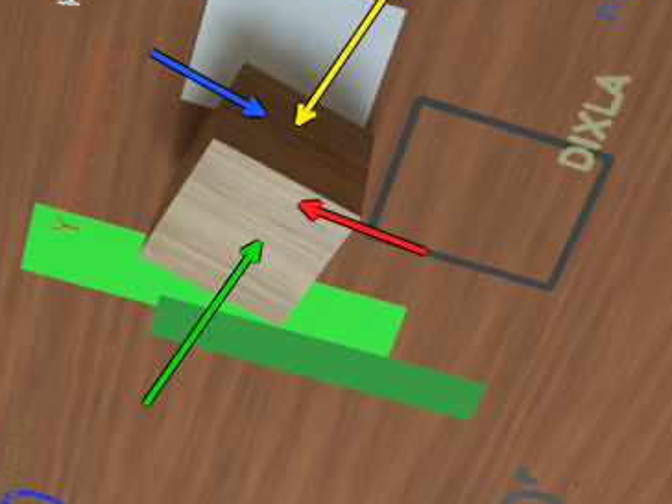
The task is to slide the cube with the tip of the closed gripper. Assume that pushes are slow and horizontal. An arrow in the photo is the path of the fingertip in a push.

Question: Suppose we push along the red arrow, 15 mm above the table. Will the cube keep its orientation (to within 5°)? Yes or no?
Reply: Yes
